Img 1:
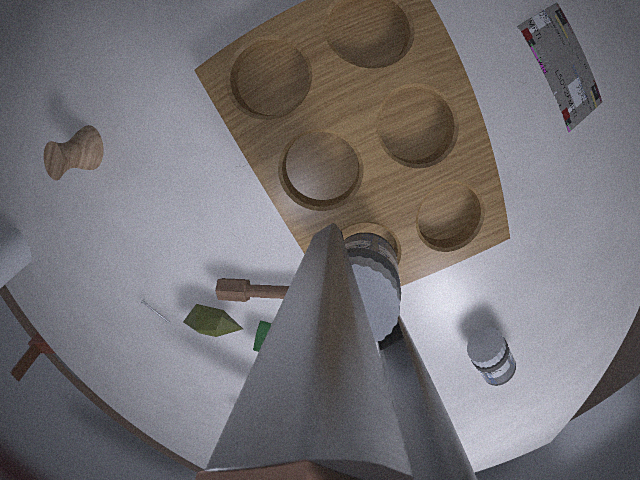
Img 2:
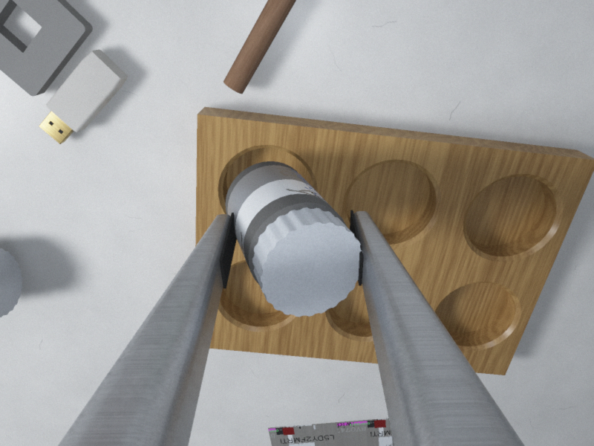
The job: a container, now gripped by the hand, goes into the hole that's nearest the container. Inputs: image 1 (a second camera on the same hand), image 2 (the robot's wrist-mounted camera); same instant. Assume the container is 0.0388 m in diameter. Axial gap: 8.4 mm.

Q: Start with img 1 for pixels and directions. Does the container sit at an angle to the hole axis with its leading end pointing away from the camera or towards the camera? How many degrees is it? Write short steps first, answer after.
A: Leading end at (365, 262)
30 mm back along its center line: (361, 279)
If it were straight, that would be at (369, 294)
The difference has a component of 13.5 px towards the camera
At about 1.53 px/mm, that's 13.5 / 1.53 = 8.8 mm
Its back end leans asin(8.8 / 30) = 17° that way, so its leading end points away from the camera
=> away, 17°
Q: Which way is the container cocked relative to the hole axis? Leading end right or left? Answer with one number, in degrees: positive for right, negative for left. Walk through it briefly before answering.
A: Leading end at (365, 262)
30 mm back along its center line: (361, 279)
If it were straight, that would be at (369, 294)
The difference has a component of 6.6 px left
At about 1.95 px/mm, that's 6.6 / 1.95 = 3.4 mm
Its back end leans asin(3.4 / 30) = 7° that way, so its leading end points right
=> 7
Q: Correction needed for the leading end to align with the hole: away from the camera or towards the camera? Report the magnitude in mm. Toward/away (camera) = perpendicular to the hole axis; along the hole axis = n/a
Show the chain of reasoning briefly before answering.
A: Img 1: leading end at (365, 262), hole at (364, 255)
Img 2: leading end at (266, 200), hole at (267, 193)
Let g be the gap along the axis, d the offset away from img 1's camera, and s the offset to the right in img 1
s ≈ 0.0 mm
In img 1 it looks 4.5 mm out along the axis: 0.52 g + 0.85 d = 4.5
In img 2 it looks -0.1 mm across the axis (right is positive): -0.98 d - 0.2 s = -0.1
Solving: g = 8.5 mm, d = 0.1 mm
=> towards, 0.1 mm
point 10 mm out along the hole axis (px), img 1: (365, 264)
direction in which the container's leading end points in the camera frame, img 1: [0.23, -0.20, 0.95]
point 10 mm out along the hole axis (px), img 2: (266, 201)
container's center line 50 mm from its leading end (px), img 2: (300, 252)
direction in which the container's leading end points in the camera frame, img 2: [-0.31, -0.42, 0.85]
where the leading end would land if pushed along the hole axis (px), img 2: (267, 193)
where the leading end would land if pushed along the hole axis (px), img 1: (364, 255)
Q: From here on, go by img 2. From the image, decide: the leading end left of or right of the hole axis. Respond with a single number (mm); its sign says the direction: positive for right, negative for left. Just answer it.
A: -0.1
